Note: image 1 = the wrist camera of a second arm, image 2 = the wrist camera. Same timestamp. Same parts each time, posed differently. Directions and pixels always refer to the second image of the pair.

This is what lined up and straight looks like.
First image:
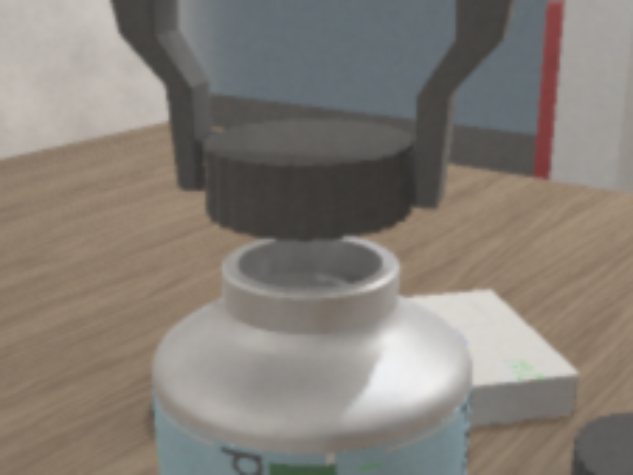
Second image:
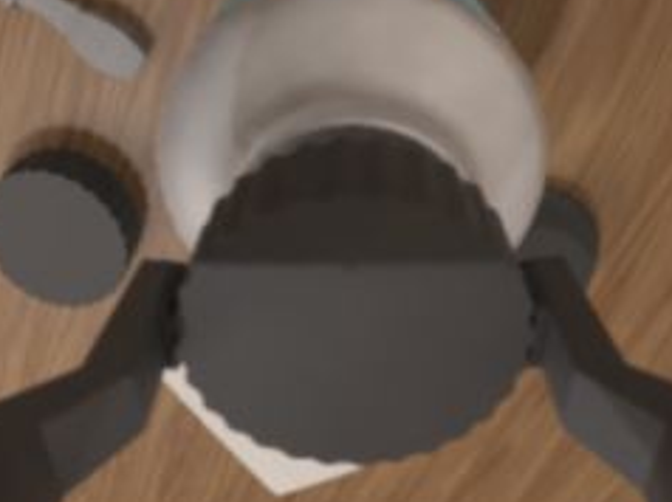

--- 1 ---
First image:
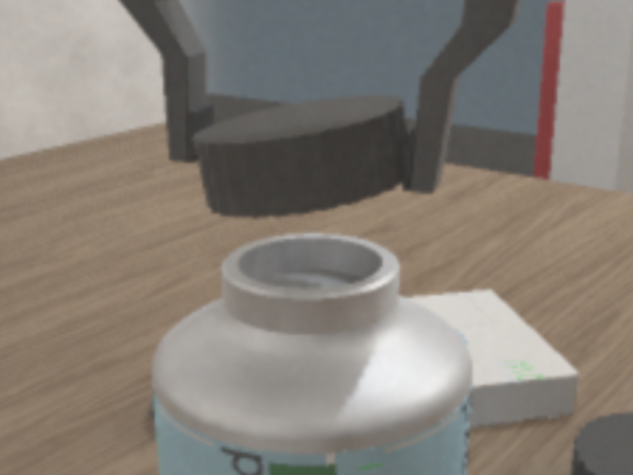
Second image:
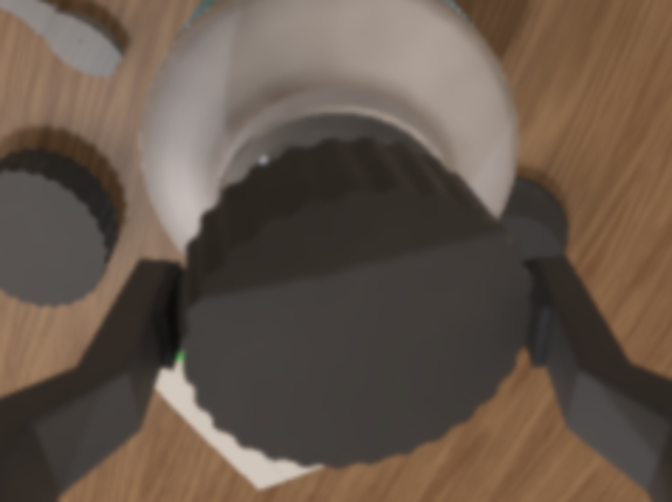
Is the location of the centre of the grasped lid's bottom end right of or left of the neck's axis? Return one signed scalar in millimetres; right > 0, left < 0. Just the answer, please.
0
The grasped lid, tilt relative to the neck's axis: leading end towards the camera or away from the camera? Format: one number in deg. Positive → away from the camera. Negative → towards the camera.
0
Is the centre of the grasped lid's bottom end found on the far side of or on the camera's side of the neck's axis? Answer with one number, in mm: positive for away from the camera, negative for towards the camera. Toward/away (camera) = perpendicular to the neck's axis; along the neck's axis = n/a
0

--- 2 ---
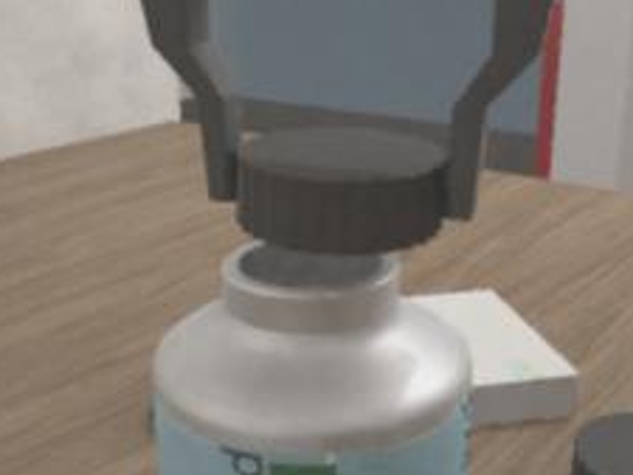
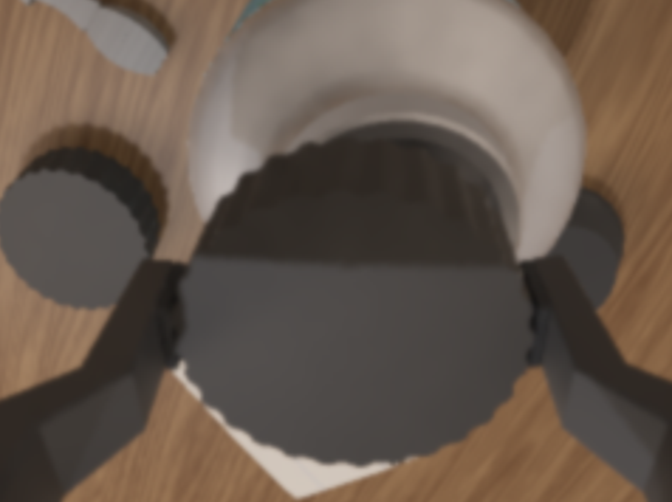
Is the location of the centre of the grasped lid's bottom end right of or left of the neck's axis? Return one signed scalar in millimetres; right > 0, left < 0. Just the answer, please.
-8
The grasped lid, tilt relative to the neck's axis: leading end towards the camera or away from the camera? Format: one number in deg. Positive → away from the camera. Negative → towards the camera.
+1
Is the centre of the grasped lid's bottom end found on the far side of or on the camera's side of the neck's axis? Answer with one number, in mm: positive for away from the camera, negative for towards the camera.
+2

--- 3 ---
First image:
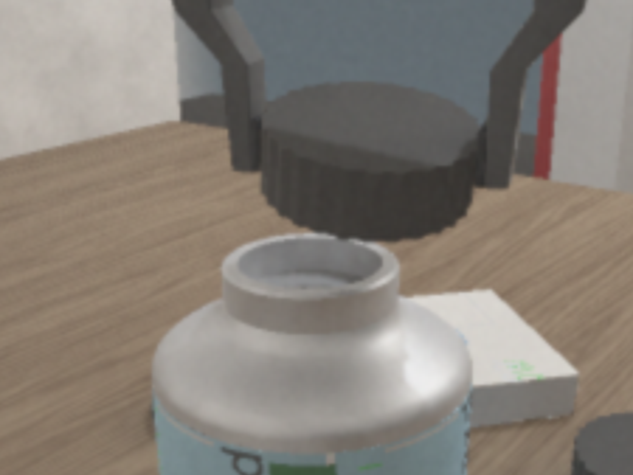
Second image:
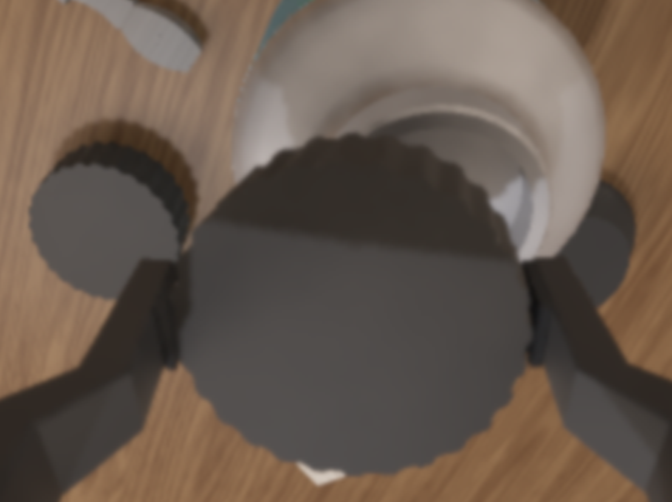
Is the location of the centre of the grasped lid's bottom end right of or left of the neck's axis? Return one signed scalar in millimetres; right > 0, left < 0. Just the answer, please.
-16
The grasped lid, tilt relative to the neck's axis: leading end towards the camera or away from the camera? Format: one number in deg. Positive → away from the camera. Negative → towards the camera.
+12

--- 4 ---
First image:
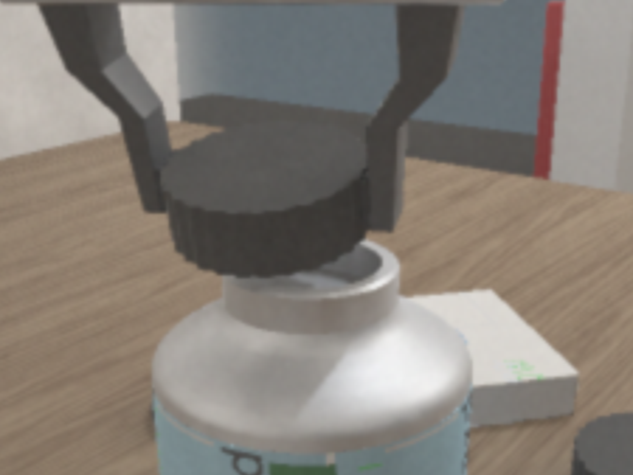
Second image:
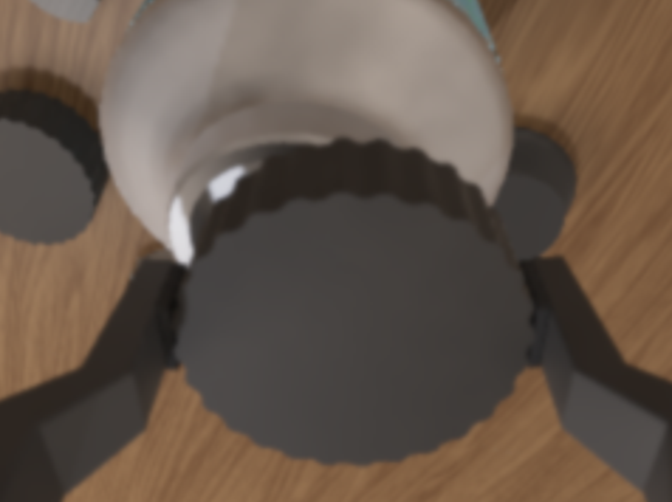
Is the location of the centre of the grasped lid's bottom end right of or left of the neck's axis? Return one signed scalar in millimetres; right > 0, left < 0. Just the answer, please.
+11
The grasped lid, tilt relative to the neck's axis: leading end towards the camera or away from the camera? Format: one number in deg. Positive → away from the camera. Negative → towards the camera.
+12
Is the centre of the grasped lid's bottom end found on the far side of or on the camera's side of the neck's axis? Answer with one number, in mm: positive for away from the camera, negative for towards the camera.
-1

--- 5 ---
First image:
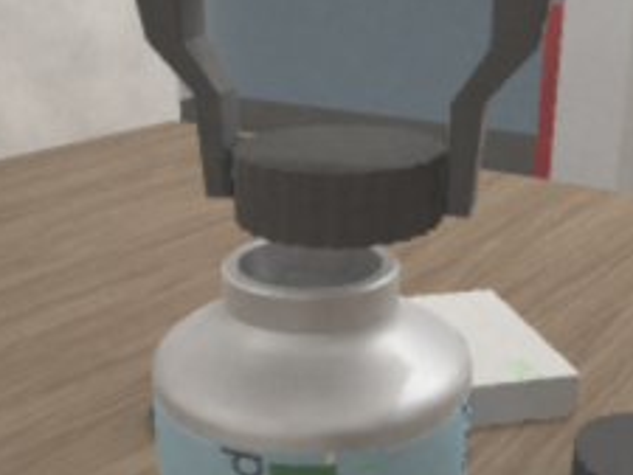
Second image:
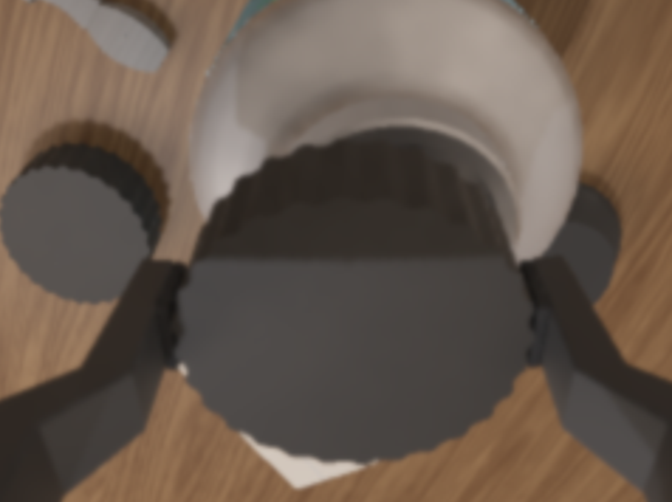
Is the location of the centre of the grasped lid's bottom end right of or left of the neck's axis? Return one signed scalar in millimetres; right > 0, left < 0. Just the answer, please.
-8
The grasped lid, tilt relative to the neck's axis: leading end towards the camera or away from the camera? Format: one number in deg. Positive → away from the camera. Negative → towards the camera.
0
